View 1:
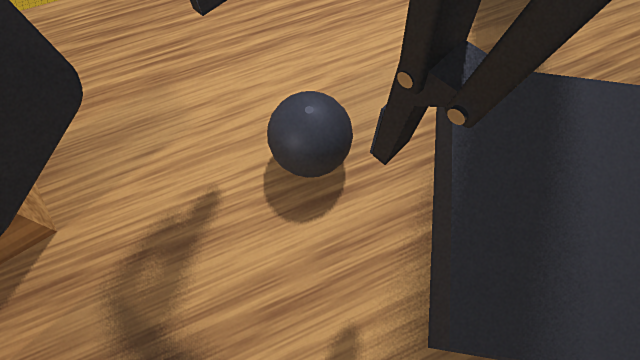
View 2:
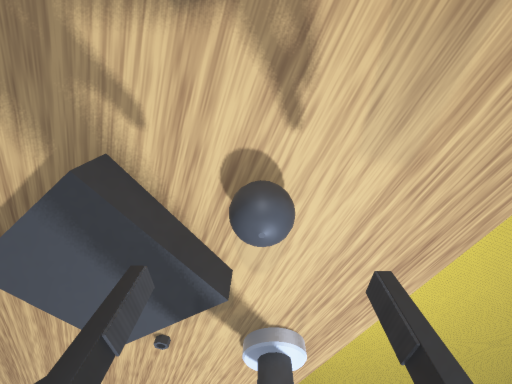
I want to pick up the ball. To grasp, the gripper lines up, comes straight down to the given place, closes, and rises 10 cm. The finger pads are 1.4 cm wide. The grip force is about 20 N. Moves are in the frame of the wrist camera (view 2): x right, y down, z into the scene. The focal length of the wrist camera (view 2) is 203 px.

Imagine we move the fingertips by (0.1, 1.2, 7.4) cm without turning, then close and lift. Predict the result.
The fingers miss it, and close on air.

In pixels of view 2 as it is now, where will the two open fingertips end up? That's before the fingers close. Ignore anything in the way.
(199, 253) and (319, 255)

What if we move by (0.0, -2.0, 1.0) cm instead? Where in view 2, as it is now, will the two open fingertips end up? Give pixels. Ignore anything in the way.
(161, 228) and (357, 231)

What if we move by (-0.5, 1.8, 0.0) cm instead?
(141, 316) and (358, 322)

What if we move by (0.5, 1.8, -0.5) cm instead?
(155, 323) and (388, 330)
